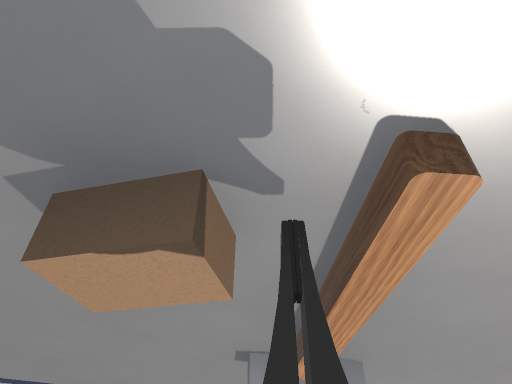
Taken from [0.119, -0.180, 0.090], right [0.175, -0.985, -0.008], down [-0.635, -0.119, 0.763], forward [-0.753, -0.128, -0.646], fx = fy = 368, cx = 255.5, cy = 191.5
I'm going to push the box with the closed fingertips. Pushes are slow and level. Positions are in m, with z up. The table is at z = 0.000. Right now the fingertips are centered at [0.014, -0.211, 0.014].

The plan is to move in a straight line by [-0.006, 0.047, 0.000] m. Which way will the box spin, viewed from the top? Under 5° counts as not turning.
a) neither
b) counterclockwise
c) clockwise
b

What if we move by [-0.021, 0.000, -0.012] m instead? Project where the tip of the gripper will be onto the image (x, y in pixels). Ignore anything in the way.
[277, 230]

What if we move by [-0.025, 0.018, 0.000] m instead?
[232, 255]
